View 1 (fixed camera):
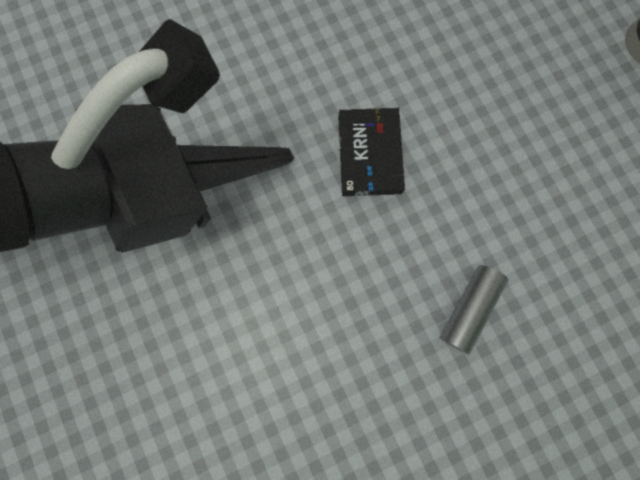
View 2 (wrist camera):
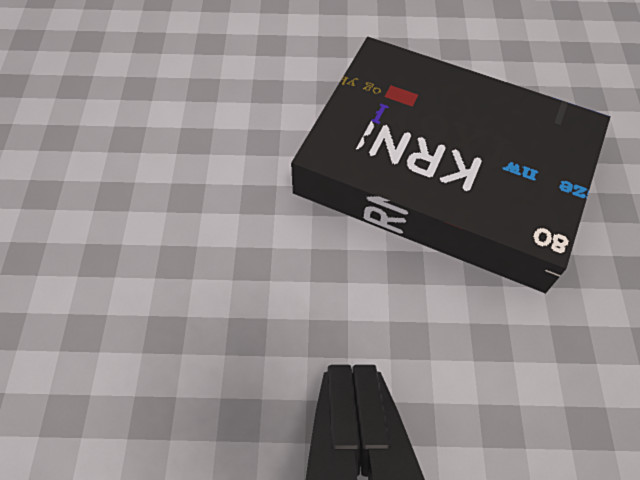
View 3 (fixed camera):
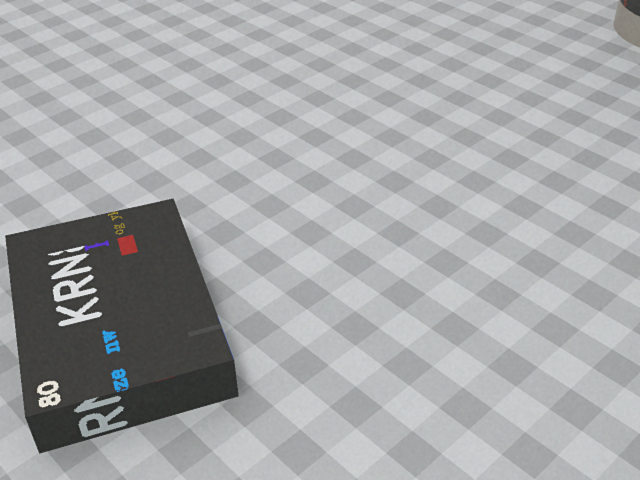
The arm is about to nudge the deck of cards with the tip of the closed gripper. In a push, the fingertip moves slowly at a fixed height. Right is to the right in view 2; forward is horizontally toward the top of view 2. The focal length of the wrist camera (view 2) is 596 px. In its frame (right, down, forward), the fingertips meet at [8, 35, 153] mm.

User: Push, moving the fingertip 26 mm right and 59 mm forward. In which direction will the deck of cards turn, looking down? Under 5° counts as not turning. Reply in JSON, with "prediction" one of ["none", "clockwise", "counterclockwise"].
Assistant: {"prediction": "none"}
